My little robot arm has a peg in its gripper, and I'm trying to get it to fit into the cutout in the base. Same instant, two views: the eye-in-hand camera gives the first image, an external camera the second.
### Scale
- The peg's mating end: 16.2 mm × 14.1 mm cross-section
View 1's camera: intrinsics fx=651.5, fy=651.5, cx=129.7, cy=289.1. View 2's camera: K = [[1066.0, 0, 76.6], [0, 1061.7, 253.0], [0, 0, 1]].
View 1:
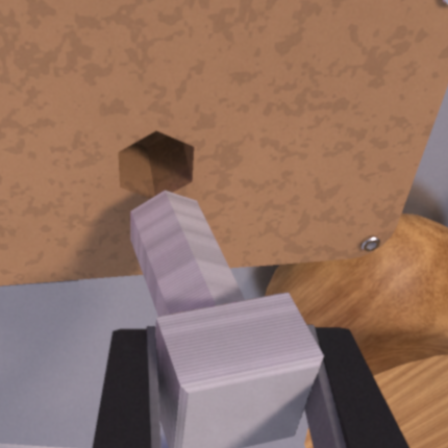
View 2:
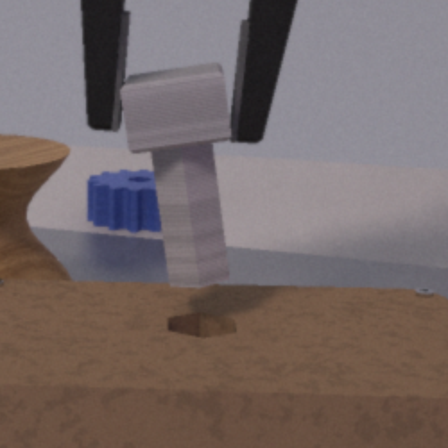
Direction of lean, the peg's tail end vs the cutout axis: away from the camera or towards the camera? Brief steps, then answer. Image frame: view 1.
If it were straight, the peg would be seen about 42° from end-on
It's seen about 44° from end-on
Its tail end leans 44 - 42 = 2° away from the camera, so its tip points towards the camera
=> away
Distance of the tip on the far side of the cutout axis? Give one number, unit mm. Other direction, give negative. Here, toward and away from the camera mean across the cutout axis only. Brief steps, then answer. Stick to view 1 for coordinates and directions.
View 1: tip at (163, 220), cutout at (156, 167)
View 2: tip at (199, 277), cutout at (201, 324)
Let g be the gap along the axis, d the offset away from view 1's camera, and s the offset to the right in view 1
s ≈ -0.5 mm
In view 1 it looks 11.1 mm out along the axis: 0.6 g + 0.8 d = 11.1
In view 2 it looks 11.2 mm out along the axis: 0.94 g + 0.33 d - 0.06 s = 11.2
Solving: g = 9.5 mm, d = 6.7 mm
=> 6.7
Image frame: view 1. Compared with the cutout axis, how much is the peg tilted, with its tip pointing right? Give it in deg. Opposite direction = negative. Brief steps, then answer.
Tip at (163, 220)
30 mm back along its center line: (208, 327)
If it were straight, that would be at (182, 330)
The difference has a component of 26.0 px right
At about 5.58 px/mm, that's 26.0 / 5.58 = 4.7 mm
Its tail end leans asin(4.7 / 30) = 9° that way, so its tip points left
=> -9
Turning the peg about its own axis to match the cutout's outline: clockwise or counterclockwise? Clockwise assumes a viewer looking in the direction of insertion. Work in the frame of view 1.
counterclockwise
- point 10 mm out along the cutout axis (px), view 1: (161, 197)
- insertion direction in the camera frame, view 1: [-0.08, -0.73, 0.68]
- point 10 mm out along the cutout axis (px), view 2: (202, 284)
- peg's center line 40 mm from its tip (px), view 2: (177, 112)
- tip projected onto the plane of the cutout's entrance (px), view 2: (198, 315)
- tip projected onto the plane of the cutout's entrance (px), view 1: (158, 192)
